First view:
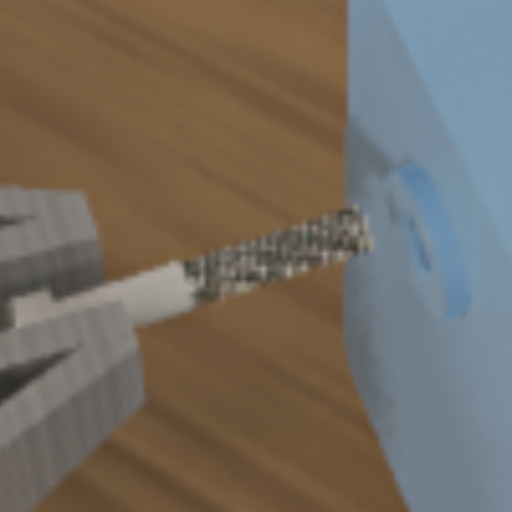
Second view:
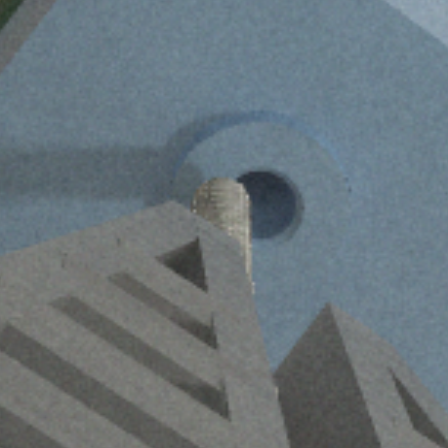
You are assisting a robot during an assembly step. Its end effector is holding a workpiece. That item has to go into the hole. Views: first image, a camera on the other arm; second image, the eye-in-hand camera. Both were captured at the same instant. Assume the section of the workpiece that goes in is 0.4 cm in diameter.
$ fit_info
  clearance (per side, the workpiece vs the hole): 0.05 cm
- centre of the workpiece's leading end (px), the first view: (364, 227)
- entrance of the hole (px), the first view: (415, 246)
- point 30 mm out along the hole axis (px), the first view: (67, 373)
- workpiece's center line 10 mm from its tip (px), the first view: (251, 264)
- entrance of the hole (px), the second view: (259, 208)
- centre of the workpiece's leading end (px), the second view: (220, 203)
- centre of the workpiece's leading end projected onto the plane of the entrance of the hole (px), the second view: (221, 183)
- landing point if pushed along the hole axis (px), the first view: (400, 214)
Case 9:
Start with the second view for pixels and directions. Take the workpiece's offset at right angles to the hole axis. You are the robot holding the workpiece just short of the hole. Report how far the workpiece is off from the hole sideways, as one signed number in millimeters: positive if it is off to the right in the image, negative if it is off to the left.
-2.6 mm
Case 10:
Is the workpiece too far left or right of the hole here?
left
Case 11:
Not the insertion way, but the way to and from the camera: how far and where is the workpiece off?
1.8 mm too close to the camera
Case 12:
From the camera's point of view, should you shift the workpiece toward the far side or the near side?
The far side
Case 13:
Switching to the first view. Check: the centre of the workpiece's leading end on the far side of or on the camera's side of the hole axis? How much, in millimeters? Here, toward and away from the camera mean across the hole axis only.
1.6 mm to the far side
